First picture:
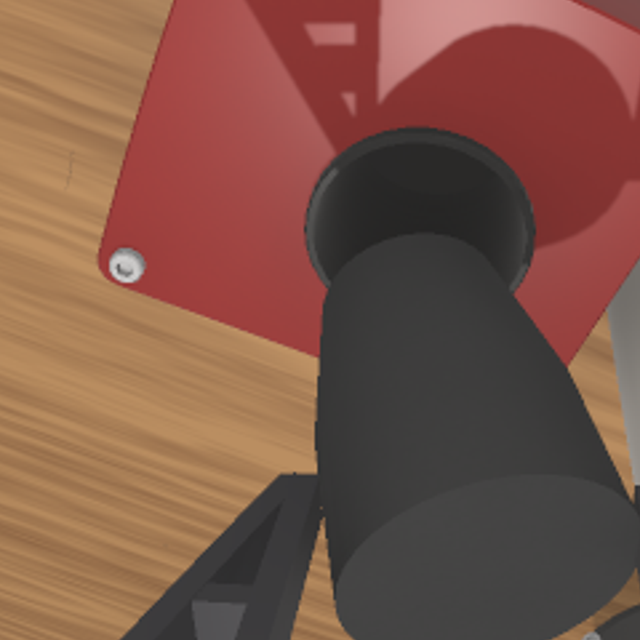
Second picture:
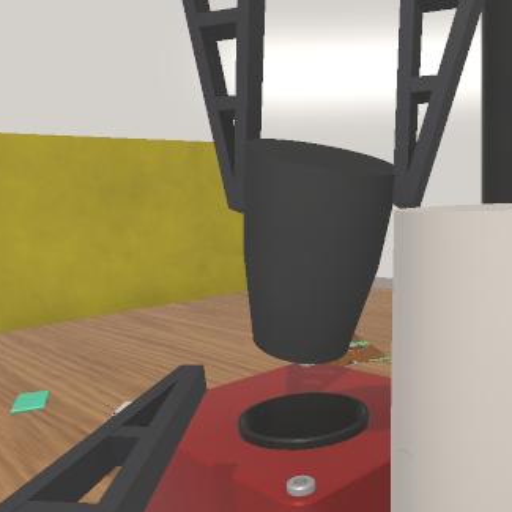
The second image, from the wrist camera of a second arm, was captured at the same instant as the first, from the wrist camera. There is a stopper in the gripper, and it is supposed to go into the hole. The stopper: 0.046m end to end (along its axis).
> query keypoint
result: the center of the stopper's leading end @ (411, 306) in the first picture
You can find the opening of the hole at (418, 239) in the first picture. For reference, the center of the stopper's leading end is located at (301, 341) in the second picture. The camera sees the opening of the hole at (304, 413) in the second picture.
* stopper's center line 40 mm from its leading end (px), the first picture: (479, 537)
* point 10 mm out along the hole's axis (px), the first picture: (413, 273)
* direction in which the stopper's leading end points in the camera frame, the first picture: [-0.23, -0.76, 0.61]
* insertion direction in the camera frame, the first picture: [0.02, -0.69, 0.72]
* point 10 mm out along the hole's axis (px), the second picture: (301, 378)
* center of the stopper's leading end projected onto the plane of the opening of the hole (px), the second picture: (306, 412)
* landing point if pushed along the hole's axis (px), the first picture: (421, 234)
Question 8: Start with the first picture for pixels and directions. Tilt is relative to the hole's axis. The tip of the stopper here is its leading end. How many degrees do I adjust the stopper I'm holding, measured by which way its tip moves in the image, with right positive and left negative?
16°
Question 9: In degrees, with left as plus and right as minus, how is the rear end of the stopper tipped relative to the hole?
-16°
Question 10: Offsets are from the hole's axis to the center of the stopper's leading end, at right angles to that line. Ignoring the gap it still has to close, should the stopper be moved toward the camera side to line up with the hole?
No
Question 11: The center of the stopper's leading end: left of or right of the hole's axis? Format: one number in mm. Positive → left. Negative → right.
-0.3
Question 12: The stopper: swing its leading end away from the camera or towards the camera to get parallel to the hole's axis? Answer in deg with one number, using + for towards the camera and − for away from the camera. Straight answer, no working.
-5
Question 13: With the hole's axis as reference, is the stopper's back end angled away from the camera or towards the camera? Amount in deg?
away, 5 degrees
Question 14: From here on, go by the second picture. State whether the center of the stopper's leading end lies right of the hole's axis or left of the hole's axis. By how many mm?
right, 0.8 mm
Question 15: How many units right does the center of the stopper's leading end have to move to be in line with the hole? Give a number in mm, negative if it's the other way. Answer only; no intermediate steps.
-0.8
